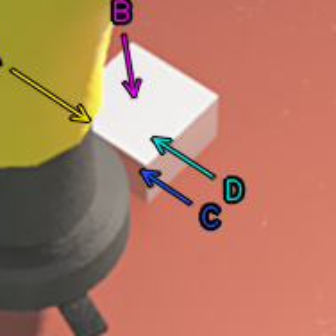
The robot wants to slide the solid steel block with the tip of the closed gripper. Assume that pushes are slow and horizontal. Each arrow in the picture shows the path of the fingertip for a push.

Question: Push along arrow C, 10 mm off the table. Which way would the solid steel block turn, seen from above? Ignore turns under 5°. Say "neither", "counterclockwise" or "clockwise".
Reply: clockwise
